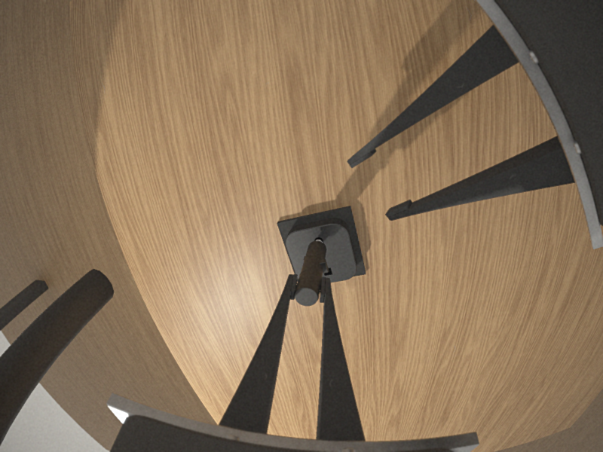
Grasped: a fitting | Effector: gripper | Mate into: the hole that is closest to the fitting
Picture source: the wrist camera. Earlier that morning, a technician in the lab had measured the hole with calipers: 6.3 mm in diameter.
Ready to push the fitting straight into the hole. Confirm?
Yes. It's lined up and straight, so push it straight in.
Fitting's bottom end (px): (318, 243)
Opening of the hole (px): (318, 241)
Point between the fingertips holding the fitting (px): (309, 279)
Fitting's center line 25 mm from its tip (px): (314, 261)
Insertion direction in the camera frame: [0.17, -0.41, 0.90]
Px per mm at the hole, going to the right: 1.4
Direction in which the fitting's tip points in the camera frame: [0.17, -0.41, 0.90]
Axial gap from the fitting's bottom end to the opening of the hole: 3 mm
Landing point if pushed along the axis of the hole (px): (318, 241)
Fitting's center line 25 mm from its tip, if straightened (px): (314, 261)
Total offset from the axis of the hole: 0 mm
